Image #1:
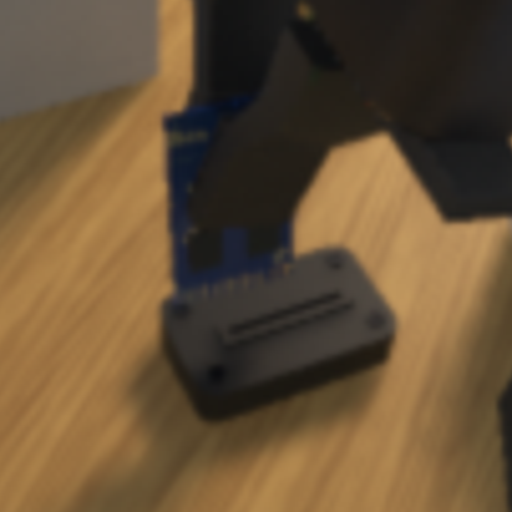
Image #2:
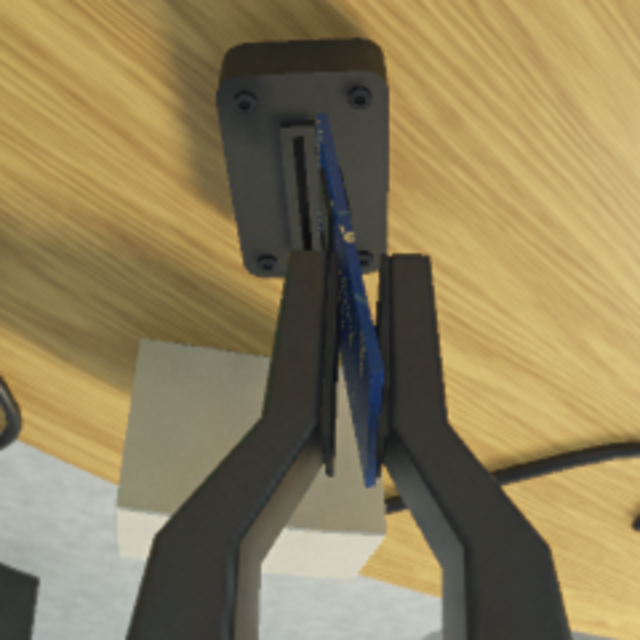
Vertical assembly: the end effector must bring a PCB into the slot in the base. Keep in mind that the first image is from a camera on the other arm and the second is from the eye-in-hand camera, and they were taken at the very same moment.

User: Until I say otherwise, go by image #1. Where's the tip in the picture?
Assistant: [233, 288]

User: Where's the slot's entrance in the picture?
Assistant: [286, 312]

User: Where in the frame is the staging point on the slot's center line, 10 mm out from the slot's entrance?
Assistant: [289, 286]

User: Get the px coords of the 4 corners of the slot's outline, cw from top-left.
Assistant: [227, 328], [339, 291], [343, 297], [230, 335]

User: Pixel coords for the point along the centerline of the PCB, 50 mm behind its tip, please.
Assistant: [232, 112]

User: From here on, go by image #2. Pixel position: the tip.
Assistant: [322, 180]

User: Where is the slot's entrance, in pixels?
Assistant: [303, 197]

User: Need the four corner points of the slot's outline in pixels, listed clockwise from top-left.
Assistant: [292, 136], [303, 136], [312, 250], [303, 250]

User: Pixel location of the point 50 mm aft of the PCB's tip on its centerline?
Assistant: [369, 418]

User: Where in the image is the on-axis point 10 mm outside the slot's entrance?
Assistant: [302, 232]

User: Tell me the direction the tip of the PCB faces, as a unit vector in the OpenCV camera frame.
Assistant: [-0.20, -0.65, 0.74]

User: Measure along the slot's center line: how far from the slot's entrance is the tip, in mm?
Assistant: 10 mm

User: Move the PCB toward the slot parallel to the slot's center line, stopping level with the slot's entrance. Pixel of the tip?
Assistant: [322, 147]

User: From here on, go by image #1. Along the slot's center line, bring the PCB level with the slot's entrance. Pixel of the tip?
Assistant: [231, 314]

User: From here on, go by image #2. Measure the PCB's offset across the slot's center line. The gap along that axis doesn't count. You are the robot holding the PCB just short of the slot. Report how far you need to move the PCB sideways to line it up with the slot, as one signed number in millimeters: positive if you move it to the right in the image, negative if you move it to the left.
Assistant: -4 mm

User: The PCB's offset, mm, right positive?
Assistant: 4 mm

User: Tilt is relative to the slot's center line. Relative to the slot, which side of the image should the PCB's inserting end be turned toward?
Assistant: Right

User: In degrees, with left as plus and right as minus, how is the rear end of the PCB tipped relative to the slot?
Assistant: -6°

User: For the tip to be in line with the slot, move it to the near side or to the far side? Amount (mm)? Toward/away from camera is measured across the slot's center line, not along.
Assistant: far side, 13 mm

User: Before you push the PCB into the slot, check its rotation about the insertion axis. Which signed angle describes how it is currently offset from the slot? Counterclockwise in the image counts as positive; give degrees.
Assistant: -2°
